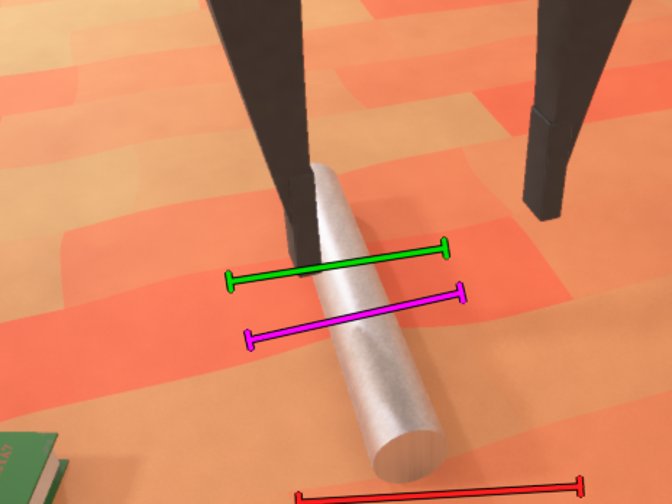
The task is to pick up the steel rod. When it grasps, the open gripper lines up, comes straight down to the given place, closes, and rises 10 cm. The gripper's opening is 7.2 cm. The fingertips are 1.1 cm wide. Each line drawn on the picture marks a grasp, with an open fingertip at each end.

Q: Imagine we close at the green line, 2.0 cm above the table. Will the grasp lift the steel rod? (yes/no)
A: no
